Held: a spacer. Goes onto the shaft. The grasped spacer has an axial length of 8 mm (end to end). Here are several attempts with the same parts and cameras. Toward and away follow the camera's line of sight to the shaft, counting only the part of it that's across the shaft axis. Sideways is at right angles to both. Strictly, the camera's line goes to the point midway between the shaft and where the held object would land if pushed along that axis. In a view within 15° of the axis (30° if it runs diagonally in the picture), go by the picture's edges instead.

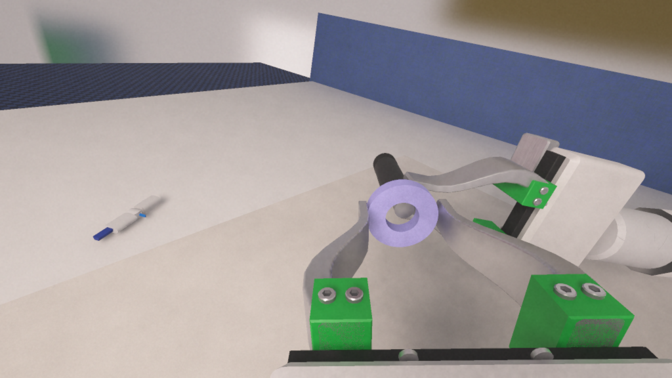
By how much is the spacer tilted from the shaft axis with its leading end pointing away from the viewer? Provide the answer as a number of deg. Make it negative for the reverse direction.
0

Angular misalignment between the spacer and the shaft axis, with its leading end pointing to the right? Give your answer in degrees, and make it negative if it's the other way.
0

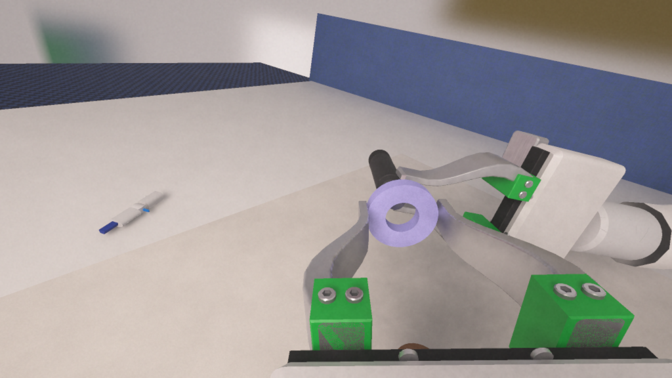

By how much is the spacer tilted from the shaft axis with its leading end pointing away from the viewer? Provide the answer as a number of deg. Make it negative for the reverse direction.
0

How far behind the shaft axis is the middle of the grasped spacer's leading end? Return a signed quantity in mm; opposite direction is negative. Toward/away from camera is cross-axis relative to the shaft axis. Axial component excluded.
0.0

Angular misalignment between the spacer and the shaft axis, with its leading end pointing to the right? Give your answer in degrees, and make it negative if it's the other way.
0

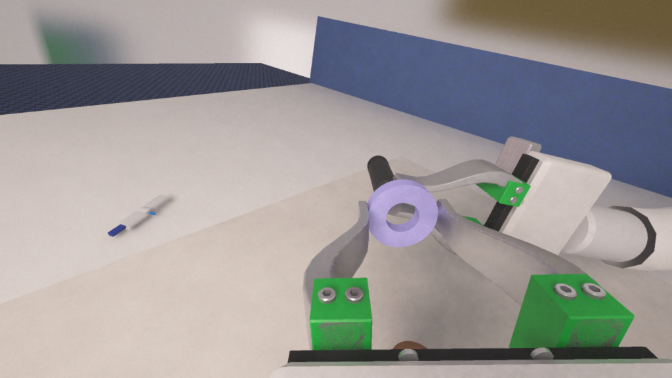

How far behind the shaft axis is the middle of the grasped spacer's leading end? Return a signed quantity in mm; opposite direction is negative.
-7.2

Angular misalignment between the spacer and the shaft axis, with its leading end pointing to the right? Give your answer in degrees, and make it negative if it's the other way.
-3

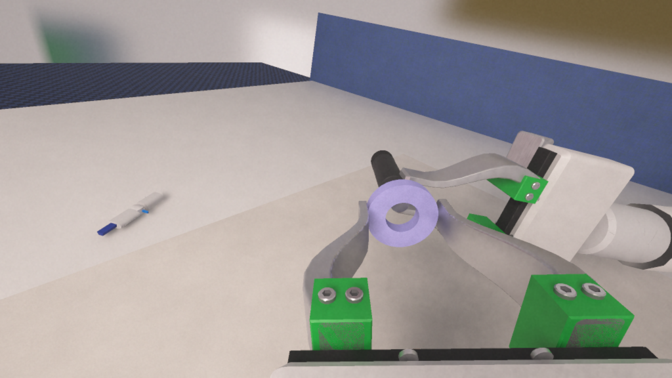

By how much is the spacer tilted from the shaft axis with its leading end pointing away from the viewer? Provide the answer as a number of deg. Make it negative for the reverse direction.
0

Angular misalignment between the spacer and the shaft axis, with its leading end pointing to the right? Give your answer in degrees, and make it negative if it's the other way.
0

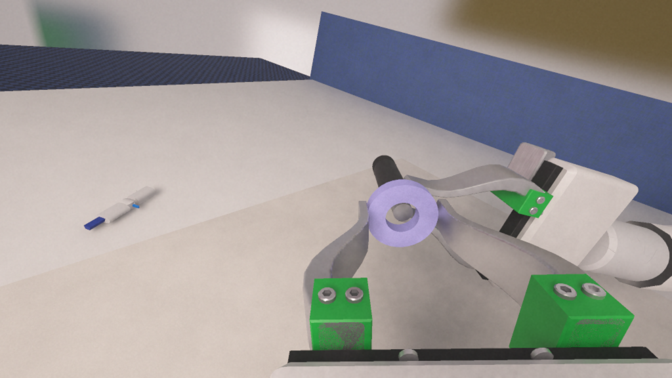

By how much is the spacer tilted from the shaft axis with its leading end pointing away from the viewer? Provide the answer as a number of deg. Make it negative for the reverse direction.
0

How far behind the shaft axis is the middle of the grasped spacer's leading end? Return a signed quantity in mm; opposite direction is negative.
-2.6

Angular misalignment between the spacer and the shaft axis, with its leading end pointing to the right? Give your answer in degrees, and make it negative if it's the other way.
0

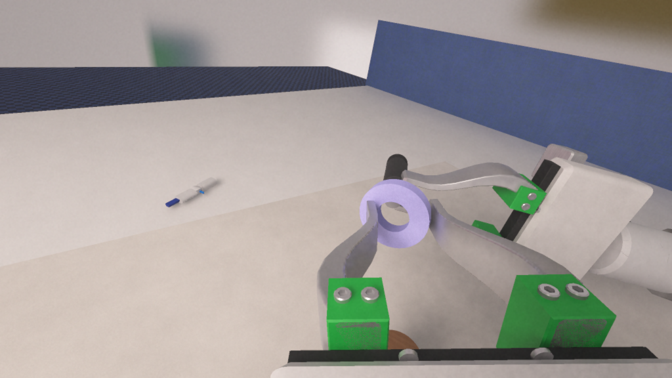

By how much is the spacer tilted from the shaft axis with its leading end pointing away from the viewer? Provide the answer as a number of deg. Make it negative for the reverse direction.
1

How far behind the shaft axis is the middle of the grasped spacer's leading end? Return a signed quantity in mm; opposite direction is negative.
-7.2

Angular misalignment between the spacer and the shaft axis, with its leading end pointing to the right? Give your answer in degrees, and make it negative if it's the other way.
13

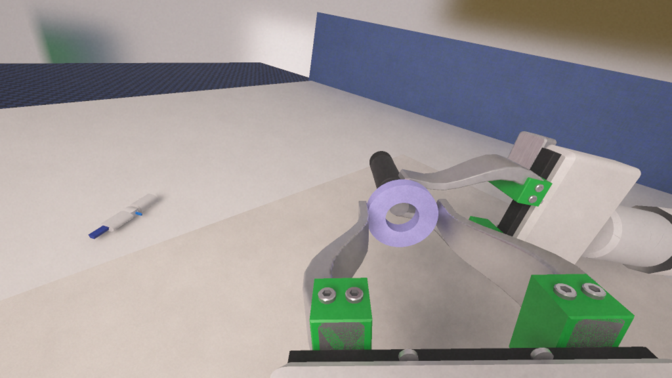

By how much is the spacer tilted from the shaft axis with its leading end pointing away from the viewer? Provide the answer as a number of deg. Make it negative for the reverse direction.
0

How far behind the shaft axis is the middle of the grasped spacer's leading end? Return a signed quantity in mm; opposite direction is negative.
1.7

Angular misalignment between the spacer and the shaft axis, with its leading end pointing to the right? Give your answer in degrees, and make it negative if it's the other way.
0

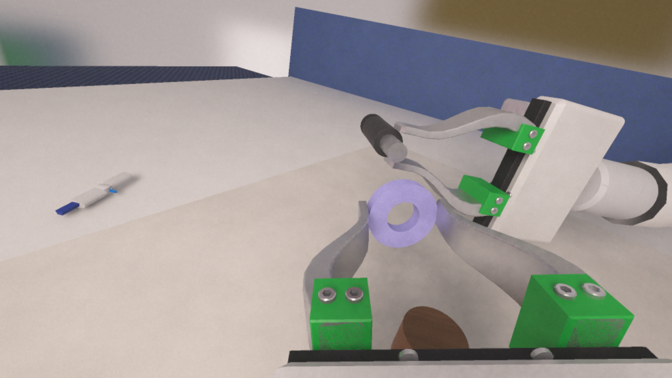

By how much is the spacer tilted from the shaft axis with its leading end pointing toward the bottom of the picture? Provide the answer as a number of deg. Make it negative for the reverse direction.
1

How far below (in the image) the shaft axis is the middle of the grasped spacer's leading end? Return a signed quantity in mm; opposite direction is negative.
32.8

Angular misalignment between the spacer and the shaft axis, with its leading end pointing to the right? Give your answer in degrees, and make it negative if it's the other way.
-4
